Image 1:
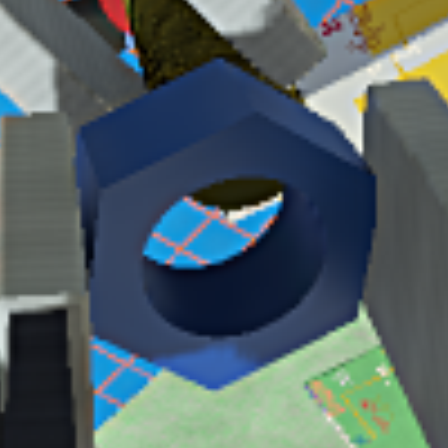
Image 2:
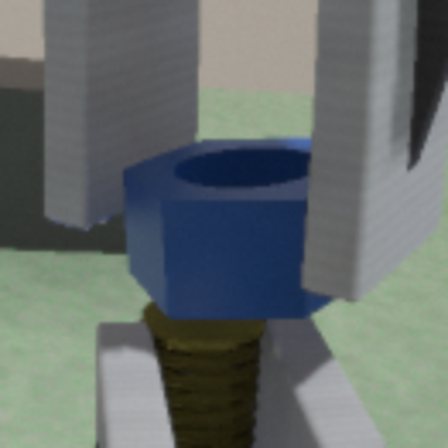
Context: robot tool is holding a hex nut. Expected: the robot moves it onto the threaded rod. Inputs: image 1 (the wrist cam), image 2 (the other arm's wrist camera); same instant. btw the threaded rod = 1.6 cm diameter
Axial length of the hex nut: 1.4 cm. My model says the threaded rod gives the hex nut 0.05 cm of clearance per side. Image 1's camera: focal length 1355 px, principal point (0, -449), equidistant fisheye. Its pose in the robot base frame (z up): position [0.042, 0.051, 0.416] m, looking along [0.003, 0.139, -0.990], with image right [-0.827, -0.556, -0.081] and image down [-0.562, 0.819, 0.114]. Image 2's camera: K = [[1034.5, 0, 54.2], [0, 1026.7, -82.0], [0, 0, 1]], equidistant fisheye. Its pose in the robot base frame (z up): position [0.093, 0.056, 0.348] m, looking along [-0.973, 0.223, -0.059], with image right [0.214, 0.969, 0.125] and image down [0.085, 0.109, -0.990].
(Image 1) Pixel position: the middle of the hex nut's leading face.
(200, 193)
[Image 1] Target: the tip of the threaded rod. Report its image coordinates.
(239, 146)
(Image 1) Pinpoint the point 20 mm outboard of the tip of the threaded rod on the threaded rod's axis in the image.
(275, 240)
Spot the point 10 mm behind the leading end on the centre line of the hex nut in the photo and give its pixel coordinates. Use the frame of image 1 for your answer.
(225, 241)
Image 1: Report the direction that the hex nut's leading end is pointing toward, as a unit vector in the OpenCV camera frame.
[-0.09, 0.00, 1.00]
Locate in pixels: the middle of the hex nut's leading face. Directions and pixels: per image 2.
(251, 276)
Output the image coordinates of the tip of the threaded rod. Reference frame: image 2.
(205, 312)
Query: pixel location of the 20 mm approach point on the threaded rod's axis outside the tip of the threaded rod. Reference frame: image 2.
(212, 156)
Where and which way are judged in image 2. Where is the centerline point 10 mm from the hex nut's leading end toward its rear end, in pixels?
(248, 196)
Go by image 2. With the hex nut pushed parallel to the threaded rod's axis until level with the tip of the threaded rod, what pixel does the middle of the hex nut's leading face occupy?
(249, 315)
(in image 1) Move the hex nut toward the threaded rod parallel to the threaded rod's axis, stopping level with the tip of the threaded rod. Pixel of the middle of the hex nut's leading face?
(194, 170)
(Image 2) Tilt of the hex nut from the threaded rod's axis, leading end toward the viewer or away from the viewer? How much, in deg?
toward, 3°
